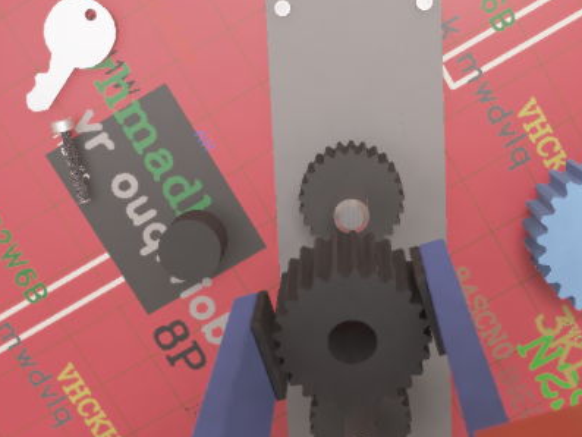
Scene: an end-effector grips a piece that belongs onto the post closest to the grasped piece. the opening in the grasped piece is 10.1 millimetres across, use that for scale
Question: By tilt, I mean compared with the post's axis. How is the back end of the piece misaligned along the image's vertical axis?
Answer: Tilted down
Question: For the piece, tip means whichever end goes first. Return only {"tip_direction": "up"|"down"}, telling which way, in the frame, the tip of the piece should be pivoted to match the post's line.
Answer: {"tip_direction": "down"}
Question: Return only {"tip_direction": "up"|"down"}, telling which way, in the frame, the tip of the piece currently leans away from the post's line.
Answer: {"tip_direction": "up"}
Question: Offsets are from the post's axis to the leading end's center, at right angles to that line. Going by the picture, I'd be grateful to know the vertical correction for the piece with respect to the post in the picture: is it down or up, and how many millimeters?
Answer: Up, 7 mm
